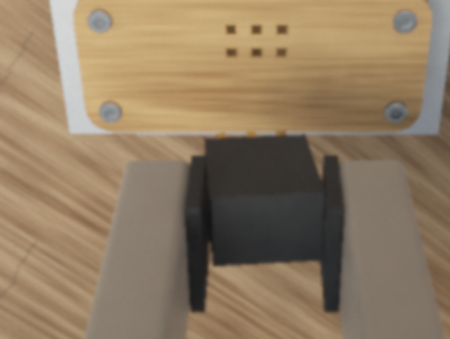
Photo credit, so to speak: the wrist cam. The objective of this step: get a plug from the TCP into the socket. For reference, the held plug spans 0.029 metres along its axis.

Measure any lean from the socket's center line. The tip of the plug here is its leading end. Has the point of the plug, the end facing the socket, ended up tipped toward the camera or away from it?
Away from it
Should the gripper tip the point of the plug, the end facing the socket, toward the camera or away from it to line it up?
Toward the camera
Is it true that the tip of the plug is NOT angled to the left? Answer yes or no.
no
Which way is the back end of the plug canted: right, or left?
It's canted right.
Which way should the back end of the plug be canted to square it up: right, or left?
It should be canted left.
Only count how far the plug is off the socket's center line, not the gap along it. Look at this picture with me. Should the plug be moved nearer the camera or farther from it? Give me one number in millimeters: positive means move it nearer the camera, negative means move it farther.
+1 mm
